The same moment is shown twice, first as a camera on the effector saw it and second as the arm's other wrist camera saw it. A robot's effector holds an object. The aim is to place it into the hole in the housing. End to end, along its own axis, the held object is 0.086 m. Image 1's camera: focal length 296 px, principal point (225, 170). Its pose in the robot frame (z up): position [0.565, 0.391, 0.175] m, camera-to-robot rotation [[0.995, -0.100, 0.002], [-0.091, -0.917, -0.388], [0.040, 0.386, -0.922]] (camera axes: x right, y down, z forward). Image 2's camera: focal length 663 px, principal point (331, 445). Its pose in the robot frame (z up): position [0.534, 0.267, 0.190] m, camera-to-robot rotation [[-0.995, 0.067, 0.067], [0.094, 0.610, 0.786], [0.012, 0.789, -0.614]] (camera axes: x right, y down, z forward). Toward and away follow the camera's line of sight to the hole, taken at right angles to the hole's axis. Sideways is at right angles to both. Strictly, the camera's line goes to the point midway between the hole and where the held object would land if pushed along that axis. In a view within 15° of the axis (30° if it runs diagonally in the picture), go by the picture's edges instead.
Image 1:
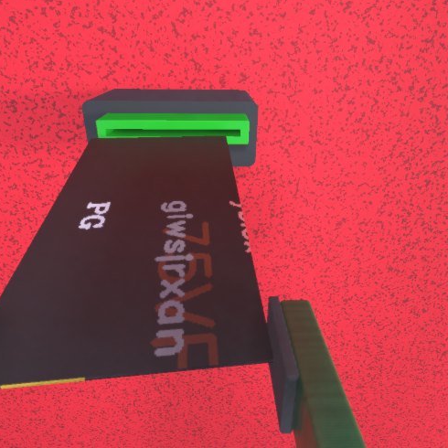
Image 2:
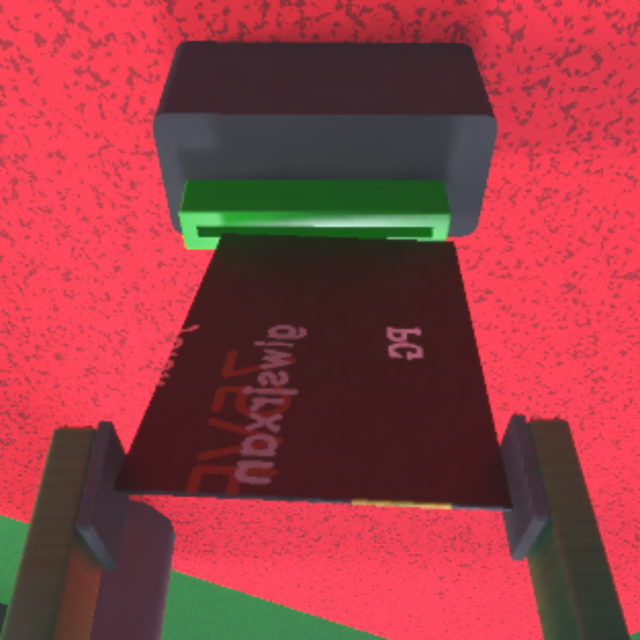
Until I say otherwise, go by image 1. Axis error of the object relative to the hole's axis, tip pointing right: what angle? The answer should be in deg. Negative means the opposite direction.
-9

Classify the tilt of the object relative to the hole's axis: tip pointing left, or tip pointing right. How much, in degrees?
Left, 9°

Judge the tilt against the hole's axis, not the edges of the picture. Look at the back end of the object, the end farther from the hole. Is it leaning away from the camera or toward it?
Away

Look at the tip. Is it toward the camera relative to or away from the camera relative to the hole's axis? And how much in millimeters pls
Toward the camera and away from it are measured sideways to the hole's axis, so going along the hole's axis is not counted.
Away, 3.3 mm
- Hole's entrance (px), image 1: (173, 132)
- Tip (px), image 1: (160, 137)
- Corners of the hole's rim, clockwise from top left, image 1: (105, 129), (240, 129), (240, 136), (106, 136)
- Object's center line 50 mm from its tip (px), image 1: (145, 225)
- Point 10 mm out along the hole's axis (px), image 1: (170, 139)
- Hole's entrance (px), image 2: (315, 232)
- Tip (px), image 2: (337, 238)
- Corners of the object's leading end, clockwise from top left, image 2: (228, 232), (448, 240), (447, 244), (228, 236)
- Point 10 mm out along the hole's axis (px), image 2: (315, 257)
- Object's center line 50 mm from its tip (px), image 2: (325, 355)
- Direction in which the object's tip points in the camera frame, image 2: [0.05, -0.65, 0.76]
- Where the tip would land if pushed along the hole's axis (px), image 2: (337, 228)
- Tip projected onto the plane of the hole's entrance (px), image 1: (161, 134)
